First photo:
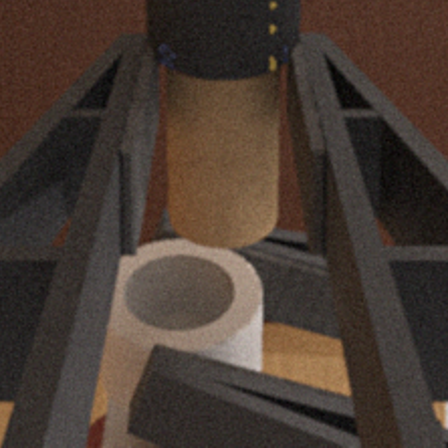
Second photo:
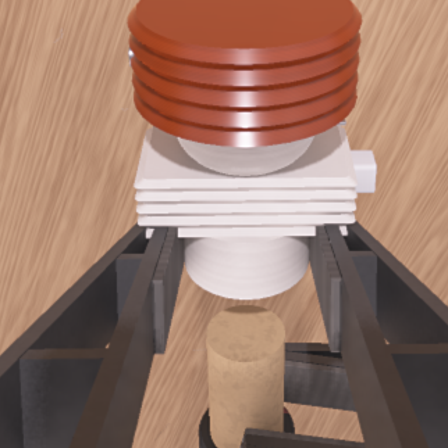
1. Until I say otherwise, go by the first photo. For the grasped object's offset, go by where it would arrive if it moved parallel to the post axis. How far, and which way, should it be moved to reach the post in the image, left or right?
6 mm right
